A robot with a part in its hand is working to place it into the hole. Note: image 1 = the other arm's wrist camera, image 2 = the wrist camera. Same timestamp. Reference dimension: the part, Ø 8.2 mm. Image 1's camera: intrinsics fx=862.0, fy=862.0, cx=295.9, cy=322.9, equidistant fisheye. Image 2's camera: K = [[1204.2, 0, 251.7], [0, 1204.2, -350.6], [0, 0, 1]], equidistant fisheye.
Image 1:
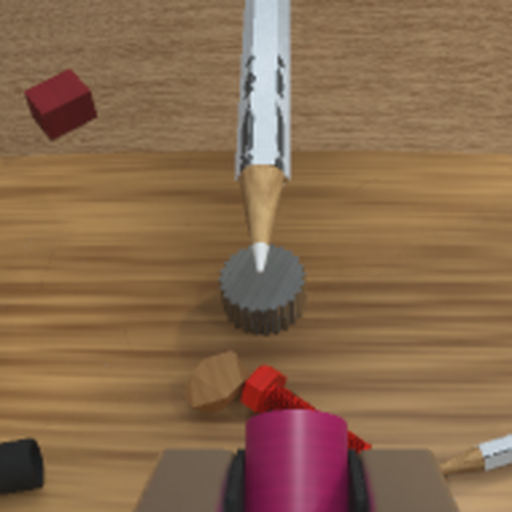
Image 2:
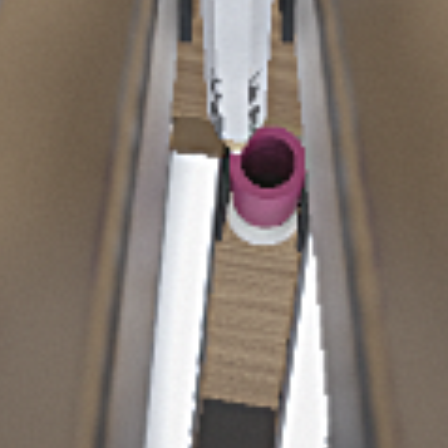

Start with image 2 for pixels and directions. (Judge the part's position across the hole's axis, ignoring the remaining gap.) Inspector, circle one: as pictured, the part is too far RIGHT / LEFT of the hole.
Left
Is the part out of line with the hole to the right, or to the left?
left
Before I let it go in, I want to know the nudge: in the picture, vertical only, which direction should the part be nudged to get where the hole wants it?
Up
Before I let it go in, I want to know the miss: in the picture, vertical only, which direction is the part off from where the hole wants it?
Down
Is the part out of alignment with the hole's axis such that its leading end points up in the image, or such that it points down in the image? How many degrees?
6° down
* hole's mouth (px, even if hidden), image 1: (296, 425)
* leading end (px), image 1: (259, 272)
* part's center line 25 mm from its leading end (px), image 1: (263, 139)
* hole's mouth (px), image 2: (268, 162)
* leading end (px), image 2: (236, 152)
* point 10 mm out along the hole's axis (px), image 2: (269, 151)
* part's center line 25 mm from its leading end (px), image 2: (236, 98)
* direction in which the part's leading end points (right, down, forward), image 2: [-0.01, 0.66, 0.75]
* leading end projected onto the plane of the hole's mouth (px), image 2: (237, 175)
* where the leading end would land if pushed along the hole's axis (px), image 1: (257, 418)
